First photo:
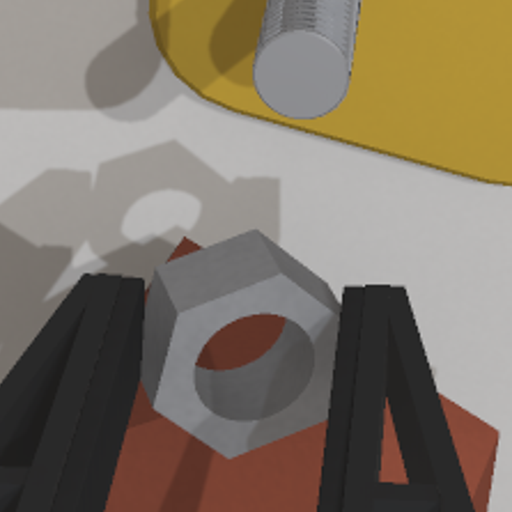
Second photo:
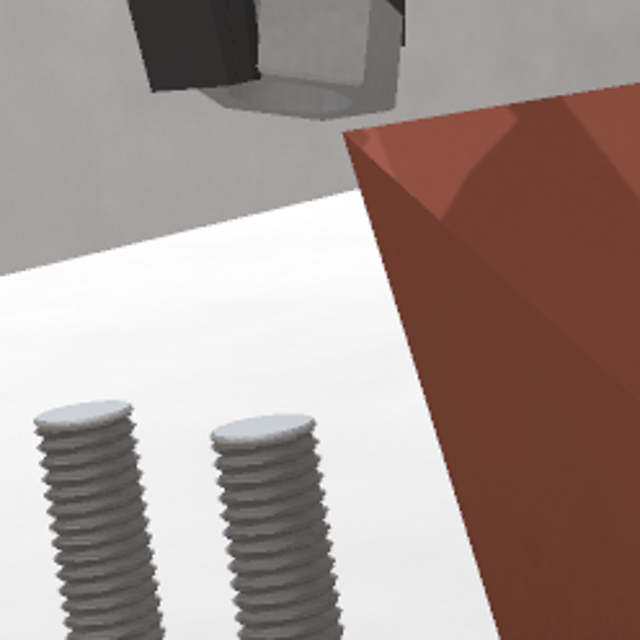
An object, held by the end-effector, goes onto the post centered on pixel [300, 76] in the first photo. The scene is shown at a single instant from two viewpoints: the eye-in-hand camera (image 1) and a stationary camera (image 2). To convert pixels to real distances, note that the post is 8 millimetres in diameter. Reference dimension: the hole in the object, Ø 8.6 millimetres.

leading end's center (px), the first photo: [229, 318]
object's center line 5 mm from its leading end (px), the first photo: [247, 354]
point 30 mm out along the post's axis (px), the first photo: [266, 257]
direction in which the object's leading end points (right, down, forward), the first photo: [-0.33, -0.48, 0.81]
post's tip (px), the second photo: [262, 425]
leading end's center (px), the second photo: [290, 97]
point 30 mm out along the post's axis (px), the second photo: [205, 11]
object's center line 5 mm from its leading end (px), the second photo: [296, 26]
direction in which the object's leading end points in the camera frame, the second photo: [-0.08, 0.98, -0.15]
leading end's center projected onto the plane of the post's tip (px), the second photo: [335, 435]
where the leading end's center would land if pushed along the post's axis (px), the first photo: [260, 171]

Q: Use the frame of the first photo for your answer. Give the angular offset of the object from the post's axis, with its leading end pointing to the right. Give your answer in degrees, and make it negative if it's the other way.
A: -20.8

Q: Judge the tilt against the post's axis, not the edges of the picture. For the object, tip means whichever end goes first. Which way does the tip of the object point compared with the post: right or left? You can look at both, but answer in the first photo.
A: Left

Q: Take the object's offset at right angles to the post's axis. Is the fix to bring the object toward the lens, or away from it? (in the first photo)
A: Toward the lens, 8.9 mm.

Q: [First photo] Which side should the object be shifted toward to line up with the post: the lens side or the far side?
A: the lens side
